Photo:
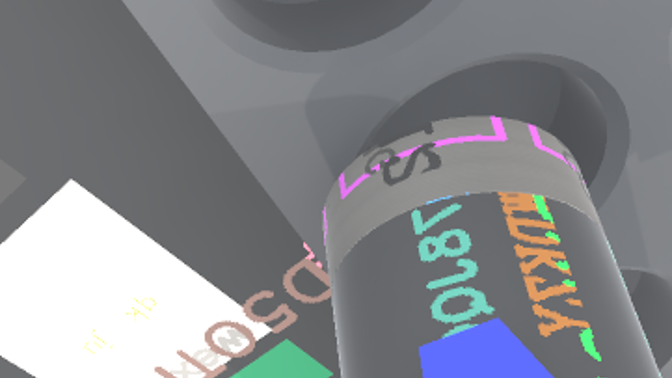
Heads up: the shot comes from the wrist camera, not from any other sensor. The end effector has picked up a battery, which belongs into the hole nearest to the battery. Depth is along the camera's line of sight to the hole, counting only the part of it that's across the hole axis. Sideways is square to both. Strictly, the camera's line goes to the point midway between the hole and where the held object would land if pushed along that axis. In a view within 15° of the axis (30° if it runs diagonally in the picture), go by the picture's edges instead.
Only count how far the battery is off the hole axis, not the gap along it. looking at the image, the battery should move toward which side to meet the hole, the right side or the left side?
the right side
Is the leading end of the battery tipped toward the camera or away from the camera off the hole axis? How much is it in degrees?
toward, 5°
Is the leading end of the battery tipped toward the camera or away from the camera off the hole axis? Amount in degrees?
toward, 5°
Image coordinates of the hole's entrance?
[484, 178]
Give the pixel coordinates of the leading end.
[446, 207]
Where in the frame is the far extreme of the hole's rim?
[526, 253]
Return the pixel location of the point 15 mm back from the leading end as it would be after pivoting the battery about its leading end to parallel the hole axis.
[484, 278]
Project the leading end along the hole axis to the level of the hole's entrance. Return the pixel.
[437, 191]
